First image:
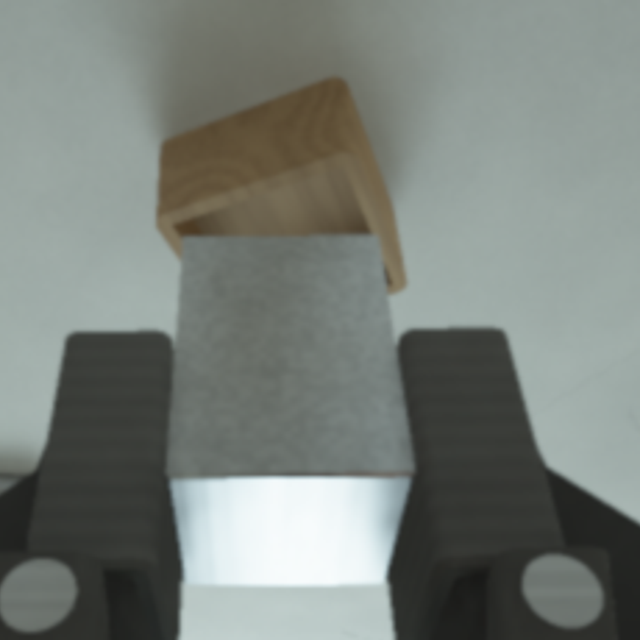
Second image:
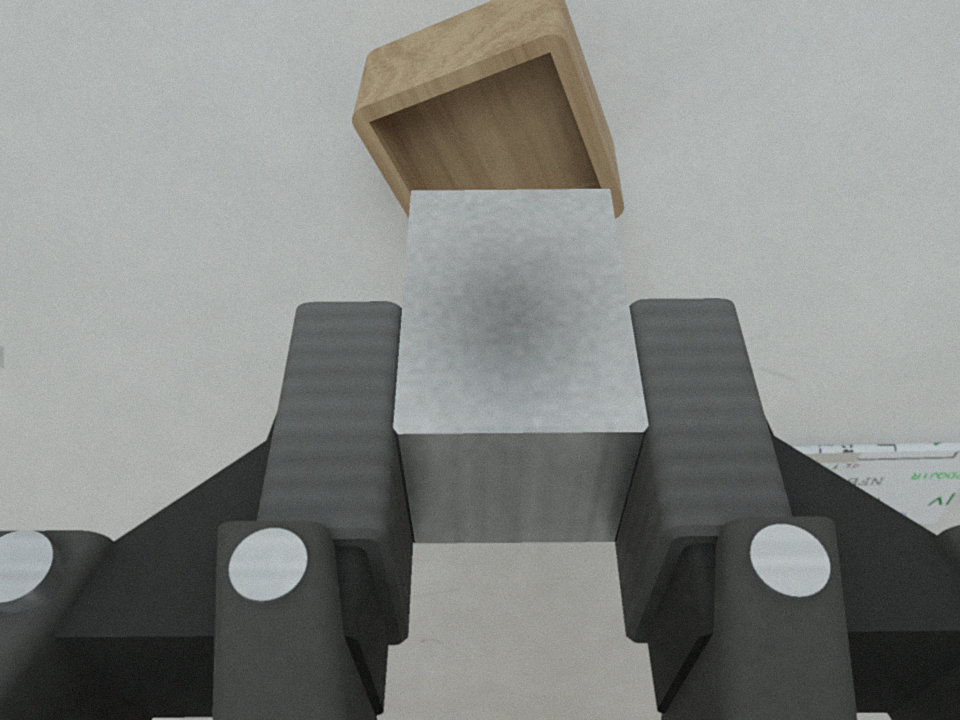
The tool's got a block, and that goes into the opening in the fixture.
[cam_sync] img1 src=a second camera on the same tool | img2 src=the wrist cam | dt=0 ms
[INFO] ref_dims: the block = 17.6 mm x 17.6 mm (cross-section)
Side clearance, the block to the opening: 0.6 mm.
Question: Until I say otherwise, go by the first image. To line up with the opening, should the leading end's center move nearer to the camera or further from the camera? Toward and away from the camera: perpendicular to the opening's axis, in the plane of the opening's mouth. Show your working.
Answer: The first image: leading end at (278, 302), opening at (287, 256)
The second image: leading end at (508, 259), opening at (493, 166)
Let g be the gap along the axis, d the offset away from the first image's camera, and s the offset to the right in the first image
s ≈ -1.2 mm
In the first image it looks 4.5 mm out along the axis: 0.72 g + 0.69 d + 0.01 s = 4.5
In the second image it looks 8.7 mm out along the axis: 0.56 g - 0.83 d + 0.07 s = 8.7
Solving: g = 10.0 mm, d = -3.9 mm
Answer: Further

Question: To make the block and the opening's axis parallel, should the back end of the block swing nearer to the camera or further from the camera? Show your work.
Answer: Leading end at (278, 302)
20 mm back along its center line: (285, 474)
If it were straight, that would be at (290, 482)
The difference has a component of 8.2 px nearer to the camera
At about 5.66 px/mm, that's 8.2 / 5.66 = 1.4 mm
Its back end leans asin(1.4 / 20) = 4° that way, so its leading end points further from the camera
Answer: Further

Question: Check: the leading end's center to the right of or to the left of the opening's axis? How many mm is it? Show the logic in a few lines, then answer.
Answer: Leading end at (278, 302), opening at (287, 256)
Gap along the axis ≈ 10.0 mm
Pushed straight in, it lands at (274, 231)
Its miss has a component of 11.6 px to the left
Scale that way ≈ 9.3 px/mm
Offset = 11.6 / 9.3 = 1.2 mm
Answer: 1.2 mm left

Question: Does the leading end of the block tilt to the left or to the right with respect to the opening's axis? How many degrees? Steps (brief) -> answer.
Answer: Leading end at (278, 302)
20 mm back along its center line: (285, 474)
If it were straight, that would be at (290, 482)
The difference has a component of 4.3 px to the left
At about 11.89 px/mm, that's 4.3 / 11.89 = 0.4 mm
Its back end leans asin(0.4 / 20) = 1° that way, so its leading end points to the right
Answer: 1° right

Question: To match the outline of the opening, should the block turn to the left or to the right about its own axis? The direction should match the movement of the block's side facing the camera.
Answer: Left

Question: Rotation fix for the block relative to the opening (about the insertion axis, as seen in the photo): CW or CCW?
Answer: CCW

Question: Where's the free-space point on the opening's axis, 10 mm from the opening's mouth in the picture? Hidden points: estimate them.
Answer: (292, 327)

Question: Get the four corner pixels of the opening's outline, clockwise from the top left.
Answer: (171, 224), (343, 166), (393, 284), (242, 328)

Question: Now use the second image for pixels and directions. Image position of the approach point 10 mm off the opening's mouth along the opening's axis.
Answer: (493, 227)

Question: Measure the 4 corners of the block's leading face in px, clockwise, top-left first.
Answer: (411, 188), (609, 186), (590, 318), (423, 319)

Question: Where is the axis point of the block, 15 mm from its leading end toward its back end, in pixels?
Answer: (513, 381)

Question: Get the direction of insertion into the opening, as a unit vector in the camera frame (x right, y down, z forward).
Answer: [0.02, -0.74, 0.68]

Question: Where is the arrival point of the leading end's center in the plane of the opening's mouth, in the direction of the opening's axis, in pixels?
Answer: (508, 197)

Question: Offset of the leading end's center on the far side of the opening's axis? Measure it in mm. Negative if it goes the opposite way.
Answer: 3.8

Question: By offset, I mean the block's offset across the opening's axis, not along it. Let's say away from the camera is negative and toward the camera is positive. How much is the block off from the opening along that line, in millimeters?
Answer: -3.8 mm
